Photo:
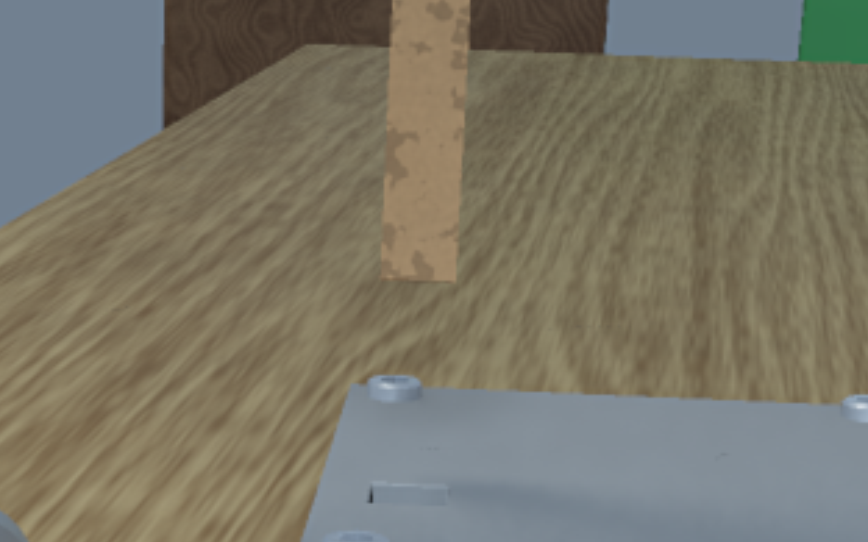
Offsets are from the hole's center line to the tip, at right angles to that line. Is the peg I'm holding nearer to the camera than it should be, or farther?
It's farther than it should be.
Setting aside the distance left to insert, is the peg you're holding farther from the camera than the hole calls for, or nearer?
Farther
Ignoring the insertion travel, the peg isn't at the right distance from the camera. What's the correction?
Bring it closer to the camera.
